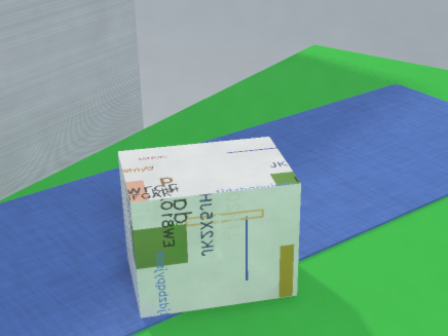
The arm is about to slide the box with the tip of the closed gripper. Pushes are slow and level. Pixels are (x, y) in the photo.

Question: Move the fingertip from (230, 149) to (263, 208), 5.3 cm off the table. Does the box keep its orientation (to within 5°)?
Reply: No
